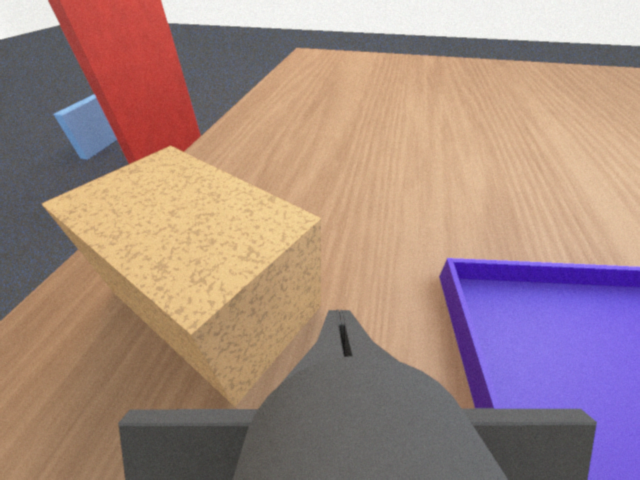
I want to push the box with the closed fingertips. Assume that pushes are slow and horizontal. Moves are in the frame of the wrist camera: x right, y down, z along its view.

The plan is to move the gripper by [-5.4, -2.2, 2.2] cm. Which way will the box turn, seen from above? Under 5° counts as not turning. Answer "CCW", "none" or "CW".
none

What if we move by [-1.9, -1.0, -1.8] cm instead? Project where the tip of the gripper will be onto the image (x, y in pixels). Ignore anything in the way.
[300, 315]

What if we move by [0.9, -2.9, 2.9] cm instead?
[351, 264]

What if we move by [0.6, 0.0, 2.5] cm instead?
[347, 313]

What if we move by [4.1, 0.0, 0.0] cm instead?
[417, 325]
